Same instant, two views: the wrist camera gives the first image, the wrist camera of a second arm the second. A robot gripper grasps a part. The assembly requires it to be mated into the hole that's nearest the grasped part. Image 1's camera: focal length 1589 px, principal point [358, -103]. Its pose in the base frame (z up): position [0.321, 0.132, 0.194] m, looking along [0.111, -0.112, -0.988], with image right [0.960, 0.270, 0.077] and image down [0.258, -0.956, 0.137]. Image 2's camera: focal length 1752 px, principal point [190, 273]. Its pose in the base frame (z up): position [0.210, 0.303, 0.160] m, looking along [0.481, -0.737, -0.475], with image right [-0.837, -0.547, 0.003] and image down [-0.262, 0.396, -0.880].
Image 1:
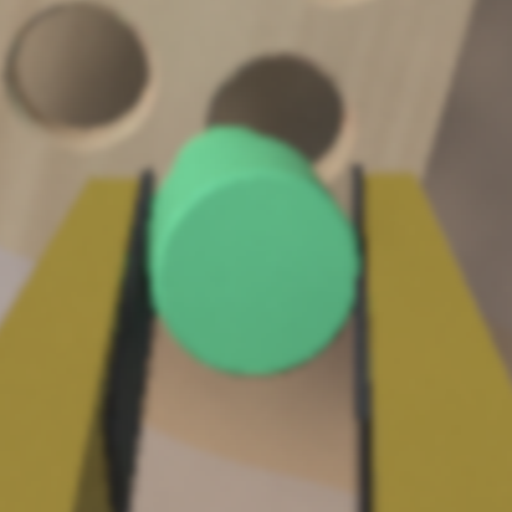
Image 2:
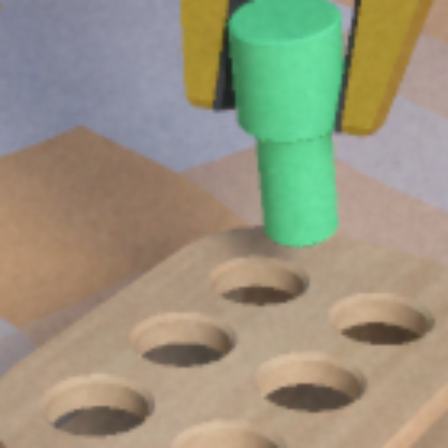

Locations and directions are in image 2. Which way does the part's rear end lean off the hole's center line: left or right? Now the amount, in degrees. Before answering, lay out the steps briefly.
Tip at [301, 229]
30 mm back along its center line: [288, 64]
If it were straight, that would be at [307, 57]
The difference has a component of 19.4 px left
At about 6.5 px/mm, that's 19.4 / 6.5 = 3.0 mm
Its rear end leans asin(3.0 / 30) = 6° that way, so its tip points right
=> 6 degrees left
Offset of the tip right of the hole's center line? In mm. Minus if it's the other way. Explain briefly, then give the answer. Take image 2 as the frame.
Tip at [301, 229], hole at [258, 280]
Gap along the axis ≈ 8.5 mm
Pushed straight in, it lands at [299, 275]
Its miss has a component of 40.6 px right
Scale that way ≈ 6.07 px/mm
Offset = 40.6 / 6.07 = 6.7 mm
=> 6.7
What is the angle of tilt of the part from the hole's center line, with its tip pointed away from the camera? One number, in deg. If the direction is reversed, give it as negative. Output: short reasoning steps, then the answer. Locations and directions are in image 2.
If it were straight, the part would be seen about 63° from end-on
It's seen about 58° from end-on
Its rear end leans 63 - 58 = 5° closer to the camera, so its tip points farther from the camera
=> 5
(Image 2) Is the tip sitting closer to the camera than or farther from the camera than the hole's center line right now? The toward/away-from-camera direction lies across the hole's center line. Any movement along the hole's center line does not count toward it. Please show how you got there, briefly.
Image 2: tip at [301, 229], hole at [258, 280]
Image 1: tip at [226, 183], hole at [280, 126]
Let g be the gap along the axis, d the offset away from image 2's camera, and s the offset to the right in image 2
s ≈ 6.7 mm
In image 2 it looks 8.4 mm out along the axis: 0.88 g + 0.48 d - 0.01 s = 8.4
In image 1 it looks 5.3 mm out along the axis: 0.28 g + 0.95 d + 0.15 s = 5.3
Solving: g = 8.5 mm, d = 2.0 mm
=> Farther
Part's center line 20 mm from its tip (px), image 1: [241, 225]
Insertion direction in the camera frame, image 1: [-0.08, -0.14, 0.99]
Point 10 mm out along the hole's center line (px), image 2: [260, 226]
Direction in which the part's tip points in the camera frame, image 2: [0.10, 0.83, 0.55]
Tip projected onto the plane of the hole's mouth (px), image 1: [227, 159]
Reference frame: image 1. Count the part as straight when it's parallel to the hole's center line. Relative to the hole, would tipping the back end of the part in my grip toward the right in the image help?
No
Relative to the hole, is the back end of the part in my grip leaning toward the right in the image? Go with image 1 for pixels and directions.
Yes
